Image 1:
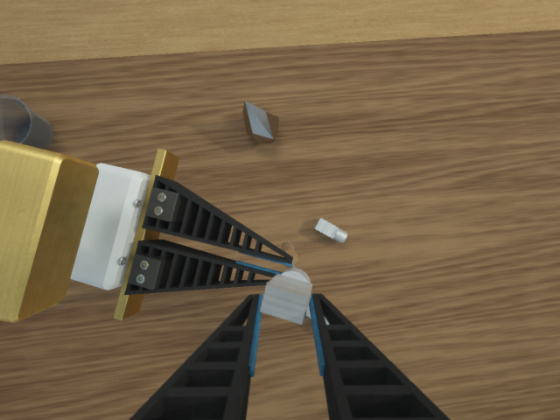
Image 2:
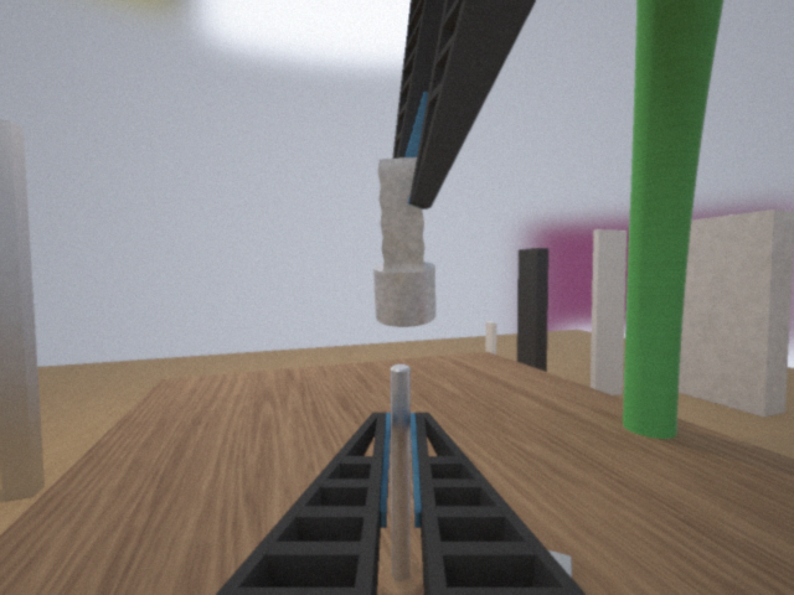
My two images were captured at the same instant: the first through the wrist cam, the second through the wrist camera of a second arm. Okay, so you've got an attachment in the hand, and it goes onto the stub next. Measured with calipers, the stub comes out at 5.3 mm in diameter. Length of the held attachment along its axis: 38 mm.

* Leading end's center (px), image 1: (294, 284)
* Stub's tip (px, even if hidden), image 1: (292, 275)
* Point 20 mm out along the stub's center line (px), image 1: (294, 285)
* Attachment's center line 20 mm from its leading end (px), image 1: (289, 293)
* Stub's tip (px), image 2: (400, 366)
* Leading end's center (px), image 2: (405, 317)
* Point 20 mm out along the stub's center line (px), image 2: (400, 290)
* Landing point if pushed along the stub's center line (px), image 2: (405, 366)
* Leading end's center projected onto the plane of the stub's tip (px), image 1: (293, 278)
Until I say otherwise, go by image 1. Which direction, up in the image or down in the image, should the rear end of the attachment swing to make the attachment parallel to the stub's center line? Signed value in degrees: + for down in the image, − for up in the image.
4
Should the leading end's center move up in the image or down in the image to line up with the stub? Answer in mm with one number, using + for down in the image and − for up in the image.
-1.4
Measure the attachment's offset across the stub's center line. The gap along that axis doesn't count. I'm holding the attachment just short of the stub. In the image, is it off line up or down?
down
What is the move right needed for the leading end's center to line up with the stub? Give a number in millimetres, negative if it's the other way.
-0.3
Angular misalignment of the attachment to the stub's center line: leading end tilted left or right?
Right
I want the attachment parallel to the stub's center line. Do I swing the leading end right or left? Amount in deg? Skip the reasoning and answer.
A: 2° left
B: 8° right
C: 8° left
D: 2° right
C
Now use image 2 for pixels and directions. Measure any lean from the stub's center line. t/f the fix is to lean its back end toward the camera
false
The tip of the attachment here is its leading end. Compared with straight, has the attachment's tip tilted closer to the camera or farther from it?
Farther from the camera.
